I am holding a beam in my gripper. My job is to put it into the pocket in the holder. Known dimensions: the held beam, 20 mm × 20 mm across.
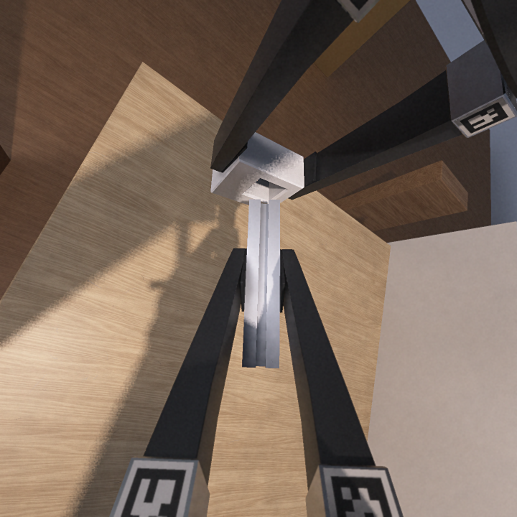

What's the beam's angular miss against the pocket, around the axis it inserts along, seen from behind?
33 degrees counterclockwise

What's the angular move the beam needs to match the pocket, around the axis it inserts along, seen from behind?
33 degrees clockwise

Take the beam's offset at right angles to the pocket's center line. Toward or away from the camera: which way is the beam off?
Toward the camera
